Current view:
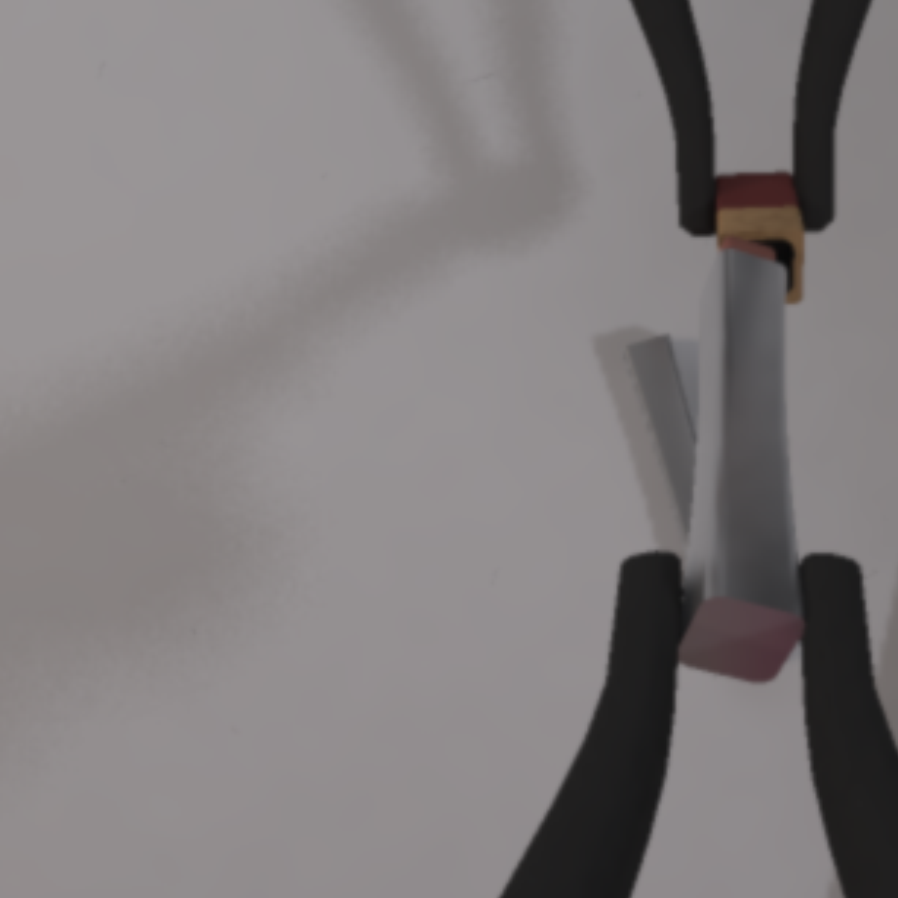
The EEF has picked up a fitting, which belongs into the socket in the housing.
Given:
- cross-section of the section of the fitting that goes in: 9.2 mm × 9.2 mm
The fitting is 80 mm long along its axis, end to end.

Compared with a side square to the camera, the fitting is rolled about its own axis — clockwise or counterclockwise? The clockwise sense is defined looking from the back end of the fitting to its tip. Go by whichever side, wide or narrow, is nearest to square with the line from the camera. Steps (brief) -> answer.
Across its tip, its midline runs from (718, 255) to (767, 271)
Square to the camera, that would run from (716, 263) to (768, 263)
So it's rolled about 20° clockwise
So: Clockwise
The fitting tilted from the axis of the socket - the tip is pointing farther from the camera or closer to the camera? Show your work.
If it were straight, the fitting would be seen about 29° from end-on
It's seen about 30° from end-on
Its back end leans 30 - 29 = 1° farther from the camera, so its tip points closer to the camera
So: Closer
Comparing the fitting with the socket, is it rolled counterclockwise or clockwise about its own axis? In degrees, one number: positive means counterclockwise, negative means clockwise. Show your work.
Across its tip, its midline runs from (718, 255) to (767, 271)
Matched to the socket, that would run from (716, 263) to (768, 263)
So it's rolled about 21° clockwise
So: -21
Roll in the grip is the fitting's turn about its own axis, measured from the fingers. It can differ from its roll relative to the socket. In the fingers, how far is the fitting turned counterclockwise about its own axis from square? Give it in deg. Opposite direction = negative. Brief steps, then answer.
Across its tip, its midline runs from (718, 255) to (767, 271)
Square in the fingers, that would run from (716, 263) to (768, 263)
So it's rolled about 20° clockwise
So: -20
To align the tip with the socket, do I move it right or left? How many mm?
Right, 3.1 mm
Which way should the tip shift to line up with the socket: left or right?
Right
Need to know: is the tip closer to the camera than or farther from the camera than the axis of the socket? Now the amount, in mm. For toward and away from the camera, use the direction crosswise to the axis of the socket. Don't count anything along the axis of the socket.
Closer, 2.8 mm
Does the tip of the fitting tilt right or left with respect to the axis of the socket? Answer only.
Right
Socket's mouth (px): (761, 268)
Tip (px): (742, 263)
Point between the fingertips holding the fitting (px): (740, 573)
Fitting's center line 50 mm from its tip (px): (741, 458)
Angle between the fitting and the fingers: 0°
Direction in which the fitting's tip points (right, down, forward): [0.03, -0.63, 0.77]
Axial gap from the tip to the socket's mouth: 2.3 mm
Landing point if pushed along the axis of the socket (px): (741, 256)
